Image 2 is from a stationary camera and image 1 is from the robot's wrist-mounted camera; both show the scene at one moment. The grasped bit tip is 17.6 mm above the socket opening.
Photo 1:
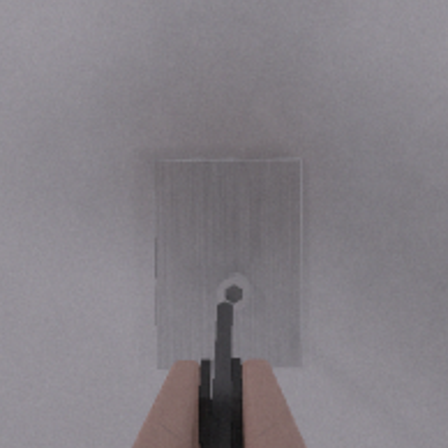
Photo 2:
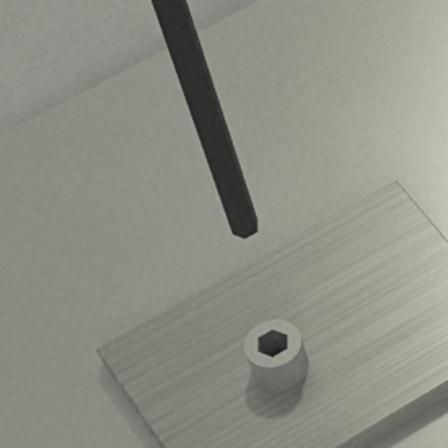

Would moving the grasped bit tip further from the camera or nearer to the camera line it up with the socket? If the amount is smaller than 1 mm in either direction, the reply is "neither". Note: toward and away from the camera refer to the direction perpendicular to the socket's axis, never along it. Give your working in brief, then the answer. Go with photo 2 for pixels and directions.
Photo 2: tip at (245, 228), socket at (272, 343)
Photo 1: tip at (225, 308), socket at (233, 294)
Let g be the gap along the axis, d the offset away from photo 2's camera, and s the offset to the right in photo 2
s ≈ 1.2 mm
In photo 2 it looks 12.0 mm out along the axis: 0.59 g + 0.81 d = 12.0
In photo 1 it looks -1.6 mm across the axis (right is positive): -0.96 d + 0.28 s = -1.6
Solving: g = 17.6 mm, d = 2.0 mm
=> nearer
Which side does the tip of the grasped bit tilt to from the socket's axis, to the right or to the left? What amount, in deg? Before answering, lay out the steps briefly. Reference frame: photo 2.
Tip at (245, 228)
30 mm back along its center line: (175, 19)
If it were straight, that would be at (176, 21)
The difference has a component of 0.8 px to the left
At about 11.3 px/mm, that's 0.8 / 11.3 = 0.1 mm
Its back end leans asin(0.1 / 30) = 0° that way
=> 0°
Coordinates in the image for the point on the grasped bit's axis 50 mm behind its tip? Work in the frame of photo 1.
(221, 401)
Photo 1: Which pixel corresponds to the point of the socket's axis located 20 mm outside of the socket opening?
(234, 321)
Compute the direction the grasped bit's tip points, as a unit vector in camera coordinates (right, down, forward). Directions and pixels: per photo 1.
[0.00, -0.17, 0.99]
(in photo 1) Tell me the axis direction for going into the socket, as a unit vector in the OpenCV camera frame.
[-0.01, -0.17, 0.99]
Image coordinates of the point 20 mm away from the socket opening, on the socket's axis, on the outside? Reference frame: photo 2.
(234, 232)
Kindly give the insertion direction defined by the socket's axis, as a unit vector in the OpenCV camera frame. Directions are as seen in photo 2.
[0.05, 0.50, 0.86]
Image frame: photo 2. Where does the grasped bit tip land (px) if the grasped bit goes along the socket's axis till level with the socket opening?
(278, 326)
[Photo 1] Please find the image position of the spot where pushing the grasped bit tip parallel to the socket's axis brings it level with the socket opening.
(225, 285)
